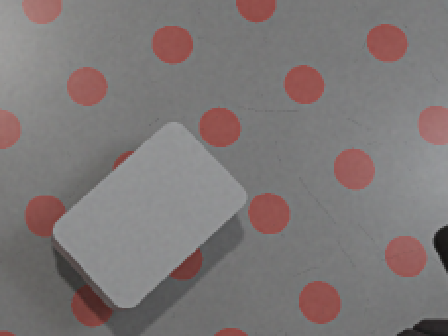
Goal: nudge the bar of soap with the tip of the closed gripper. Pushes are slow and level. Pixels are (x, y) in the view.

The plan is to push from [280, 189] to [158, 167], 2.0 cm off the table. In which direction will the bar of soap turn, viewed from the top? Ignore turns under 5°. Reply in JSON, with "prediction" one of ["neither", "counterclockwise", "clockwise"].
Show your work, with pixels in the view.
In the view, it goes mostly left.
The center of mass is at [146, 218].
The push's line passes above the center of mass.
Pushing left, above the center of mass, turns it counterclockwise.
Answer: {"prediction": "counterclockwise"}
